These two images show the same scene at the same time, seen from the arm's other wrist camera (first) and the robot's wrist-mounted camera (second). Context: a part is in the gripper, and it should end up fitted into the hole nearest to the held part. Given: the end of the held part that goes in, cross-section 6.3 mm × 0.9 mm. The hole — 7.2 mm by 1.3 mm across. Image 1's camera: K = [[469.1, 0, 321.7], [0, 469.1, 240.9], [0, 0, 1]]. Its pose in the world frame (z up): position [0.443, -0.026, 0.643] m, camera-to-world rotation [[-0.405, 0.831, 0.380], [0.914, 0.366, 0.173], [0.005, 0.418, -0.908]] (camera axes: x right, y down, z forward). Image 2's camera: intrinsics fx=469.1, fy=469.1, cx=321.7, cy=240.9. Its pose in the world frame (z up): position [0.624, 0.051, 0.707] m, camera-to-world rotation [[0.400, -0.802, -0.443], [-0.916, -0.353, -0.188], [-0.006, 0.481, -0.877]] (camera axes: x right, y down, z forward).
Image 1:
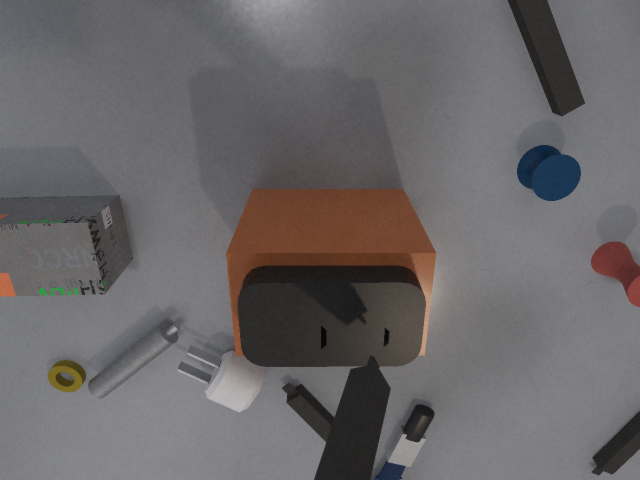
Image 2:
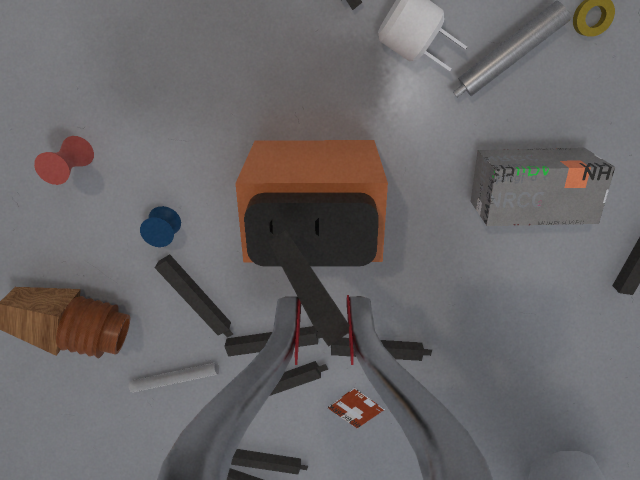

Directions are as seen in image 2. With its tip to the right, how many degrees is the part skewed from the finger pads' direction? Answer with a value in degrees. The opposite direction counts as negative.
-17

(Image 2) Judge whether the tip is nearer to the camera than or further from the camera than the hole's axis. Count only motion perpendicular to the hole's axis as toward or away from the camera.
Nearer

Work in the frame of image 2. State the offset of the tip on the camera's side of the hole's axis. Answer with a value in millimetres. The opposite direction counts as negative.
+2

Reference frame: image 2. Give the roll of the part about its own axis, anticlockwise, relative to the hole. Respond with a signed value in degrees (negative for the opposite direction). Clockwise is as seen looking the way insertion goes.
+28

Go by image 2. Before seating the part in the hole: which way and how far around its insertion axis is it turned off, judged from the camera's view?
counterclockwise 28°

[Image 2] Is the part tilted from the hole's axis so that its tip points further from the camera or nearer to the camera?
Further

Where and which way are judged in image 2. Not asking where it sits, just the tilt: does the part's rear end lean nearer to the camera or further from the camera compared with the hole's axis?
Nearer

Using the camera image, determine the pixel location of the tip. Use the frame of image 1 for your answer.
x=375, y=361

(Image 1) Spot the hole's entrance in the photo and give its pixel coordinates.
x=386, y=337

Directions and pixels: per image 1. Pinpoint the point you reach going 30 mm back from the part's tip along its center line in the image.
x=353, y=441

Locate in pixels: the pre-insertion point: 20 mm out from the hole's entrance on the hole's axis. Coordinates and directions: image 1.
x=395, y=377

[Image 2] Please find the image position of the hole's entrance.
x=270, y=227

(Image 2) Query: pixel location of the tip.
x=279, y=239

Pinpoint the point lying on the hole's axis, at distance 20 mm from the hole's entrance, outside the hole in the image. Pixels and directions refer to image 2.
x=266, y=248

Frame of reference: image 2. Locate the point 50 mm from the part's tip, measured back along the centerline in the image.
x=309, y=288

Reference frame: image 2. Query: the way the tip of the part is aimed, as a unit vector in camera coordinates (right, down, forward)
[-0.29, -0.35, 0.89]

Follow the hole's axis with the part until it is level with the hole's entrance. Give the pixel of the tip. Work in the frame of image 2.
x=281, y=226

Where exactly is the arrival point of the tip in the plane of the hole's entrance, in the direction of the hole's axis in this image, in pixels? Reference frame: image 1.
x=371, y=338

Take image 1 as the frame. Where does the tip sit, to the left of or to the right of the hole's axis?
Left
